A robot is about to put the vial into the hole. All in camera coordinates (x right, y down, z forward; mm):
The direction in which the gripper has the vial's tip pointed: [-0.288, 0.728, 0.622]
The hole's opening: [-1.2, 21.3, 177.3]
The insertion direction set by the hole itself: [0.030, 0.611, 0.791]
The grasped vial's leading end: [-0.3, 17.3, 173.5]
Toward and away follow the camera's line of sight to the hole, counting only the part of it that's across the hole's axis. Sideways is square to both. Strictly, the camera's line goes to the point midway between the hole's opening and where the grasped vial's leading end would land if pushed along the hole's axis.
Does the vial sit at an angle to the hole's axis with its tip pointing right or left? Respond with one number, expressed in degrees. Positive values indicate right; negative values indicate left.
-19.1

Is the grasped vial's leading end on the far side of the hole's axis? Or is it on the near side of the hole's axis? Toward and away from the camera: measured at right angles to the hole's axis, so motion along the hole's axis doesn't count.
Far side

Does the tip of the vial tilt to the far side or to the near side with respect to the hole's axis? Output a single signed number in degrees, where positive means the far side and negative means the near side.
-10.9

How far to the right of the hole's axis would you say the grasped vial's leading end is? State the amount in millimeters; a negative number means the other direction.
1.1
